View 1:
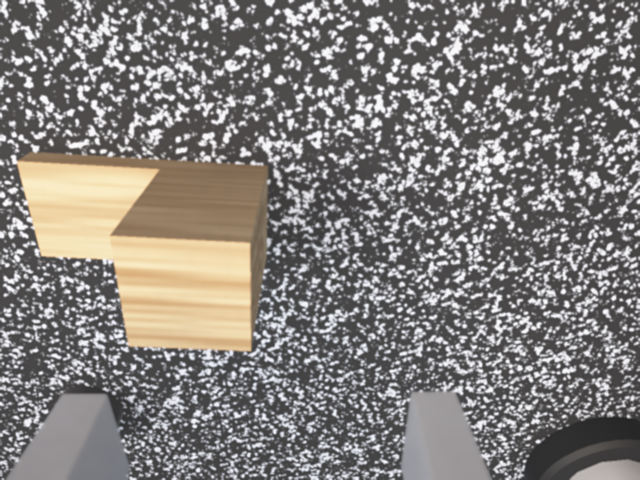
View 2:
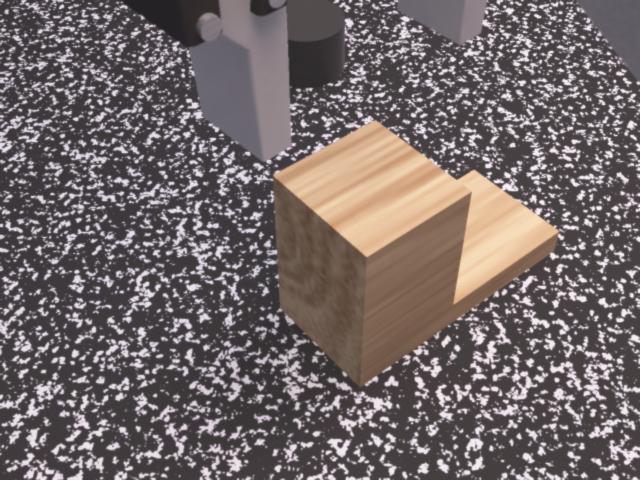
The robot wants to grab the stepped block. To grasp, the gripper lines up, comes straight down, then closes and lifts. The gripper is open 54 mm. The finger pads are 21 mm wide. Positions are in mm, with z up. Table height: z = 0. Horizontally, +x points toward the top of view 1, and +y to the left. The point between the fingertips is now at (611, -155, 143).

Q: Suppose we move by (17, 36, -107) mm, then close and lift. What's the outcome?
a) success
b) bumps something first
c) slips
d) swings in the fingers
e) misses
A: e
